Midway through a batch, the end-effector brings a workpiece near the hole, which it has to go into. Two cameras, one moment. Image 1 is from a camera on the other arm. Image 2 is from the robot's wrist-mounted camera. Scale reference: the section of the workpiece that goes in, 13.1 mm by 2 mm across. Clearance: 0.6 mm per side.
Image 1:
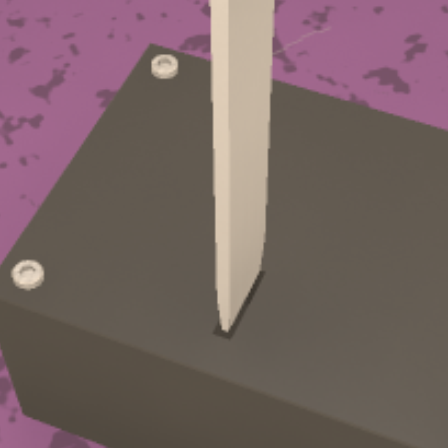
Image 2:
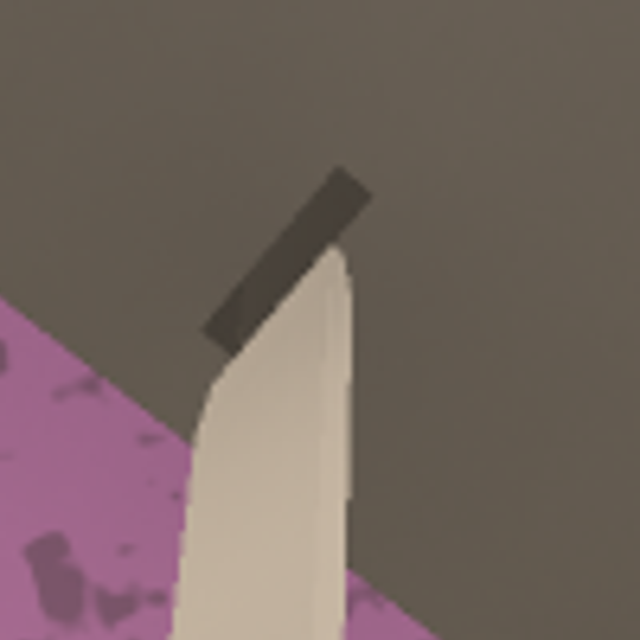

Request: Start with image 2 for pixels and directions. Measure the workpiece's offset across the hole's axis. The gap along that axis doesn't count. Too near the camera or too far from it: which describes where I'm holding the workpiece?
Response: Too far from it.

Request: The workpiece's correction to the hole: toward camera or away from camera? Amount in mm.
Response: Toward camera, 2.4 mm.

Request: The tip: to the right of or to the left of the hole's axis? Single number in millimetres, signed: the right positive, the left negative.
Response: -0.3

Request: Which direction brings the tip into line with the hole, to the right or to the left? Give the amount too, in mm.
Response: right, 0.3 mm
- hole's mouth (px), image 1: (239, 302)
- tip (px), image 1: (241, 300)
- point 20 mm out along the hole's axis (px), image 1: (240, 215)
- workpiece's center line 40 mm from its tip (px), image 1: (243, 95)
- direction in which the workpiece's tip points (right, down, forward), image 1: [0.01, 0.49, 0.87]
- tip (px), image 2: (276, 321)
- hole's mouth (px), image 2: (285, 264)
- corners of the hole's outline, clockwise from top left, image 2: (338, 165), (374, 195), (235, 359), (199, 330)
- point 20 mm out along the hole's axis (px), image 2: (276, 386)
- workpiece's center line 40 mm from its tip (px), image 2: (254, 602)
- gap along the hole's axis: 3.7 mm
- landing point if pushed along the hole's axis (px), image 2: (278, 299)
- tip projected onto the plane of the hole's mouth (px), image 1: (240, 314)

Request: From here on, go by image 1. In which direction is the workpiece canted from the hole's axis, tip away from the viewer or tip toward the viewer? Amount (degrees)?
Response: away, 0.1°
